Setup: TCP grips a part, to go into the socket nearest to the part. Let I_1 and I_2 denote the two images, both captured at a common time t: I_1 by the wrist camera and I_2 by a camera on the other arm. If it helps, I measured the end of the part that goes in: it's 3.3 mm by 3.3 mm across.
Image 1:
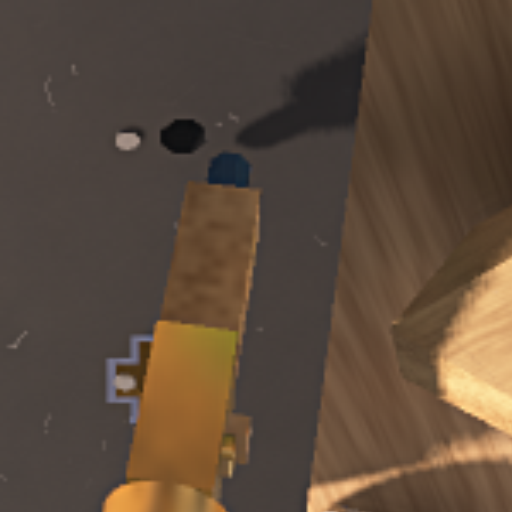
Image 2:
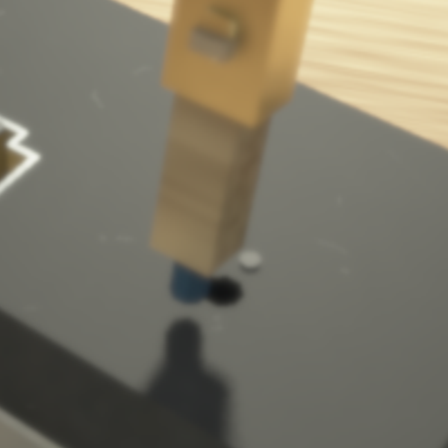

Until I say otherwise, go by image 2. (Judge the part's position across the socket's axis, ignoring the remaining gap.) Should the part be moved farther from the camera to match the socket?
Yes
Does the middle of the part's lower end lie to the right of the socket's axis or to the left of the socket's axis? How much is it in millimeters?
Left, 3 mm
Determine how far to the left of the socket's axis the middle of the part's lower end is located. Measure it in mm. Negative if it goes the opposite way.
3
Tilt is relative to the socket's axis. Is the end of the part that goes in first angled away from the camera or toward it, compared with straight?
toward
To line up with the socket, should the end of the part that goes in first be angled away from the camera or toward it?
away
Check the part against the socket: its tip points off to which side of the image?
Left
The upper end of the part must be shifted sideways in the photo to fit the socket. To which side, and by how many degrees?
Left, 5°
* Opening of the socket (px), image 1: (183, 136)
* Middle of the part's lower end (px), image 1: (230, 166)
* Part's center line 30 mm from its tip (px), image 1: (179, 457)
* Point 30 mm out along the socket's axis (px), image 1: (211, 423)
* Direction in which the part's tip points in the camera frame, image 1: [0.25, -0.65, 0.72]
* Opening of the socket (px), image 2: (222, 291)
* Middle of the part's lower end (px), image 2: (187, 293)
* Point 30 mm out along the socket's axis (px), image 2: (245, 39)
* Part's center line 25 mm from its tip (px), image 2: (232, 56)
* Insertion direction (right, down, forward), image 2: [0.04, 0.67, 0.74]
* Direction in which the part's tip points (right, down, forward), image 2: [-0.08, 0.78, 0.62]
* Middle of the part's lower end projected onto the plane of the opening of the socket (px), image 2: (186, 308)
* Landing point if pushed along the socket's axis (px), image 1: (228, 148)
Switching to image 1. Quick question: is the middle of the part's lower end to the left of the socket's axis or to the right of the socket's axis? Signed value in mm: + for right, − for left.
4
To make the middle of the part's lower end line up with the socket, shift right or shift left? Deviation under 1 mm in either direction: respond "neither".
Left
